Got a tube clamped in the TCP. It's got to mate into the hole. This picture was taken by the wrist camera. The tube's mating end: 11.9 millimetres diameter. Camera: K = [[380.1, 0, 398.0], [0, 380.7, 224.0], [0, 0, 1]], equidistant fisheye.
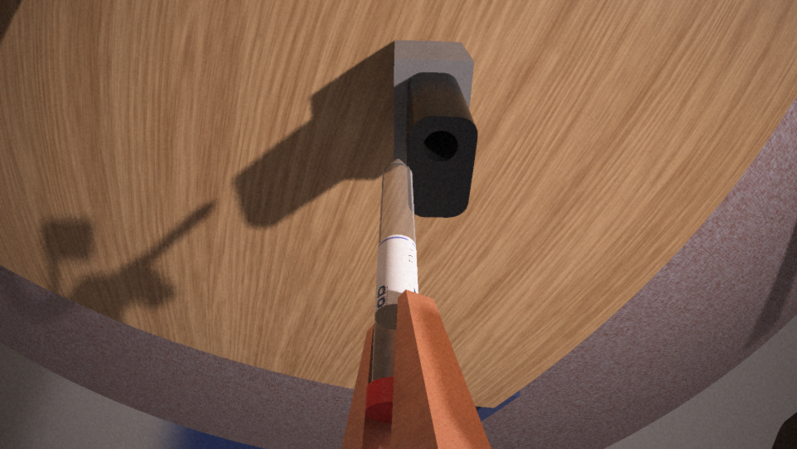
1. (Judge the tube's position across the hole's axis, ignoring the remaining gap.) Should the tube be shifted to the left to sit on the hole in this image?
No
